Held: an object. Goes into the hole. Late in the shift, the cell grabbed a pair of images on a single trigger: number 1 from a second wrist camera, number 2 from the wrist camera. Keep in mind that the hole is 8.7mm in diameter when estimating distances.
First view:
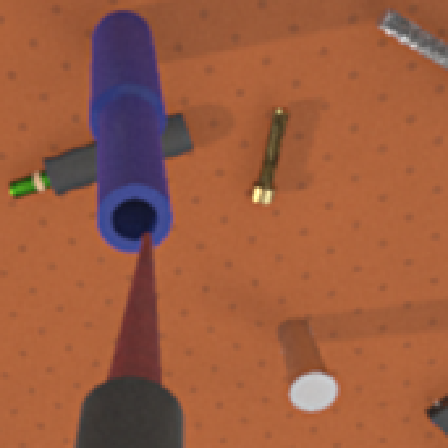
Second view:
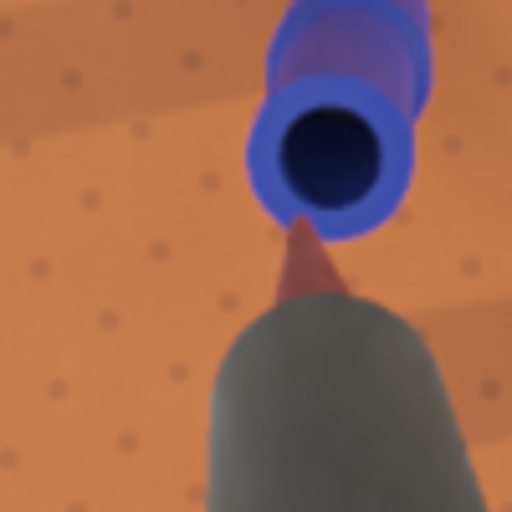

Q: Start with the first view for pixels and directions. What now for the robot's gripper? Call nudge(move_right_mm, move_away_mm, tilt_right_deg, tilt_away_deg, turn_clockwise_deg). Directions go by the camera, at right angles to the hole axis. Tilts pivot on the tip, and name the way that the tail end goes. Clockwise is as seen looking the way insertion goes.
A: nudge(-2.0, 2.8, 5, 1, 0)
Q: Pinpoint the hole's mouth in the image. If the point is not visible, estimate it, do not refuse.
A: (134, 219)
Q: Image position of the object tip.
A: (147, 237)
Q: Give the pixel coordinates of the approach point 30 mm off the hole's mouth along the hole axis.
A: (140, 305)
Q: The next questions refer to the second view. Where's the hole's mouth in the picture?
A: (330, 157)
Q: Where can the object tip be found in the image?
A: (300, 226)
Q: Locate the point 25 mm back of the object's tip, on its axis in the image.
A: (312, 305)
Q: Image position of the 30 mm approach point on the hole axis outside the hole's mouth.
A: (313, 233)
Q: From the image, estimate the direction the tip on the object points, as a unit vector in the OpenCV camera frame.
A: [-0.04, 0.01, 1.00]
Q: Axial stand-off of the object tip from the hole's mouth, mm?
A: 13 mm
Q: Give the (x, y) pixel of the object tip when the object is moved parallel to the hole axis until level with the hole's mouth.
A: (309, 194)
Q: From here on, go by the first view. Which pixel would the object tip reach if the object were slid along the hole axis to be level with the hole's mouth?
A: (144, 204)
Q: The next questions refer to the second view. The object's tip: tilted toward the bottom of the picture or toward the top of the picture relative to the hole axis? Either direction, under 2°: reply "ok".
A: ok
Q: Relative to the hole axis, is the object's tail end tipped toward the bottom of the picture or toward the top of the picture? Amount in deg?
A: 0°
